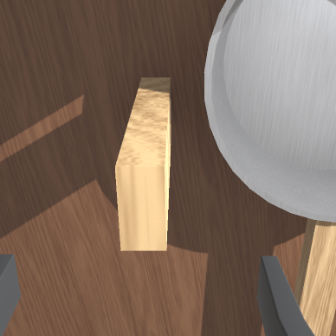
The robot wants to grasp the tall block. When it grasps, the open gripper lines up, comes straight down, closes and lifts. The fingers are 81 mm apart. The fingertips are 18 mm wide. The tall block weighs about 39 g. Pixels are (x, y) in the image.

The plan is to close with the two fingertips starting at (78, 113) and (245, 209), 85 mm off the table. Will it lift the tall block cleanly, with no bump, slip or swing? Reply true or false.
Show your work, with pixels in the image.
Way in: clear.
The fingers overlap it by 33 mm from their tips.
Width at the pads: 27 mm
Once gripped, the pads press on it head-on.
Weight: about 39 g
Center of mass: (151, 144), 7 mm horizontally from the middle of where it's gripped
The pads can hold that.
Answer: true
